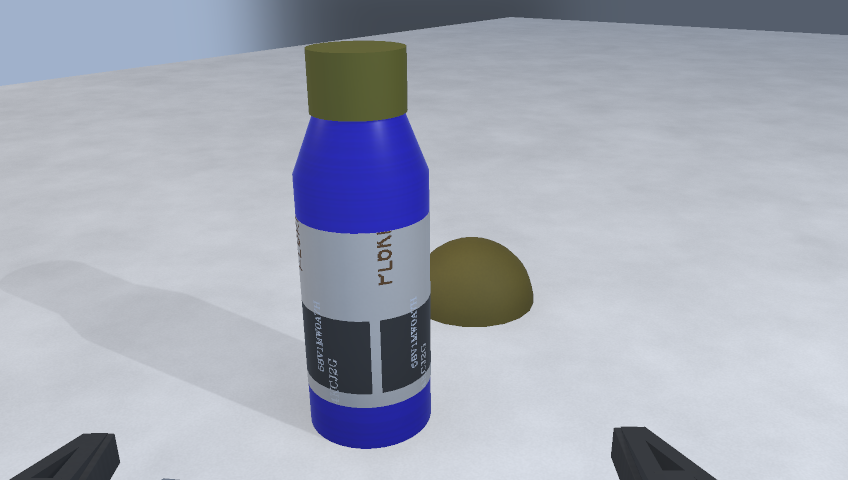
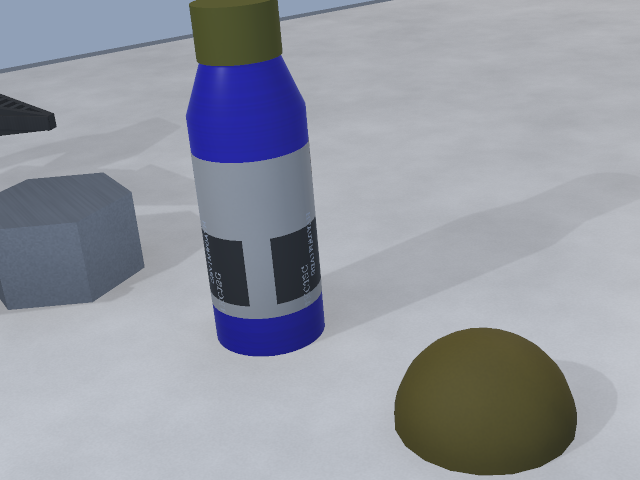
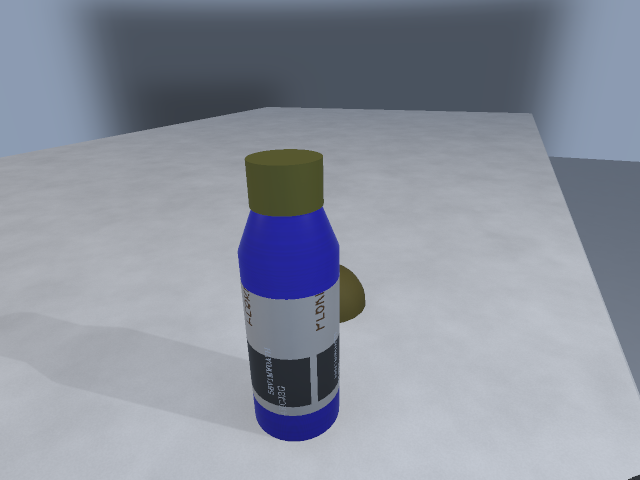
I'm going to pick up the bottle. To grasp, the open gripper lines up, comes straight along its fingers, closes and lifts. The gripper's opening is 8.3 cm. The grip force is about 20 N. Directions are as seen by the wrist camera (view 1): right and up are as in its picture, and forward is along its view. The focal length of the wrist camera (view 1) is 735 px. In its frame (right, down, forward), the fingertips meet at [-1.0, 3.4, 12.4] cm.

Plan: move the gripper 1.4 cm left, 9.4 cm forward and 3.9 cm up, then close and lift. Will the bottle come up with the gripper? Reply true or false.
true
